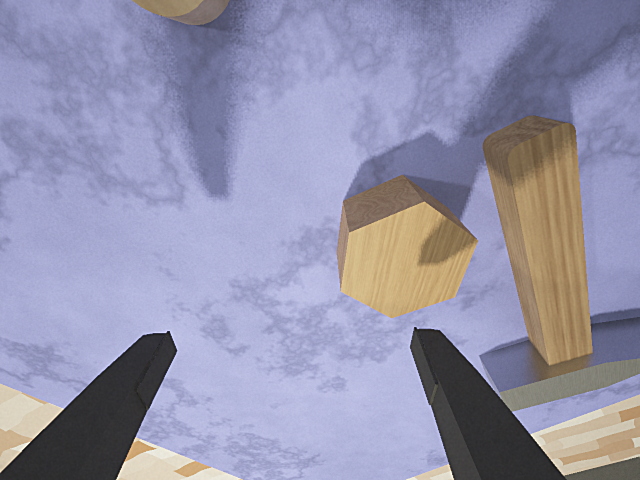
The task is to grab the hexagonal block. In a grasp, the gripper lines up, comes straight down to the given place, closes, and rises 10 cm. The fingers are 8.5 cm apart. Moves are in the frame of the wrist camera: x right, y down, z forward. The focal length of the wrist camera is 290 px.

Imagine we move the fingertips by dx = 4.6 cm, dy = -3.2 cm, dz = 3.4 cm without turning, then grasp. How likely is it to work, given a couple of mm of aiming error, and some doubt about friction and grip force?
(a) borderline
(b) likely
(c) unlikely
b

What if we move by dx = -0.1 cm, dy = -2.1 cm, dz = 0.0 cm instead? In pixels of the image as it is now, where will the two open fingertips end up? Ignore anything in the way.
(172, 283) and (409, 279)

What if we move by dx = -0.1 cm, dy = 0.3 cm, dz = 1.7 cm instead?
(192, 332) and (397, 329)

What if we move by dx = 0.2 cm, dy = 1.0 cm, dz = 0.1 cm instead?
(181, 368) and (417, 364)
